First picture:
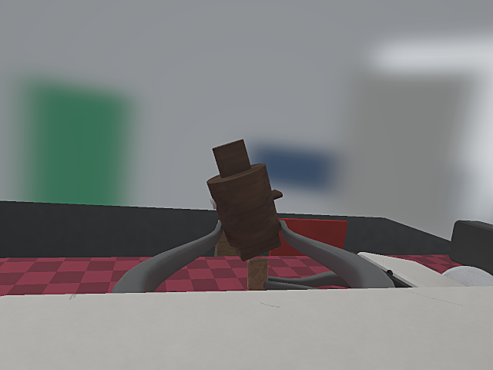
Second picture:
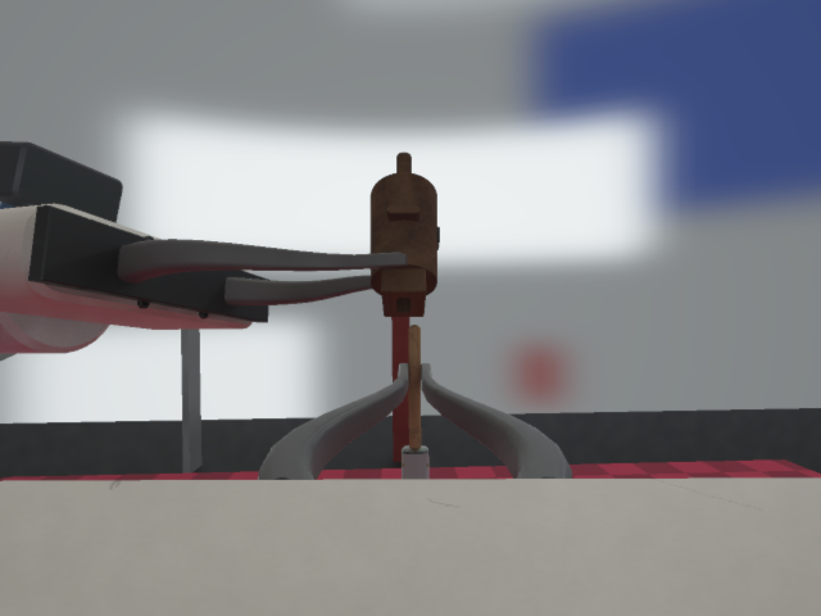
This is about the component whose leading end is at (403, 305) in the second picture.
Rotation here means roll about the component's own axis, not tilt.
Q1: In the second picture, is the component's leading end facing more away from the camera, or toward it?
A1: toward
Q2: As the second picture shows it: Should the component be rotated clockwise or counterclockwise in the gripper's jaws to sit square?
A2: counterclockwise
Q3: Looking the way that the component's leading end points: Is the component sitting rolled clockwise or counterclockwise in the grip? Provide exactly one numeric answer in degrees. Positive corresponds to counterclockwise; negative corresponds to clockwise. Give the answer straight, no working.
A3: 18
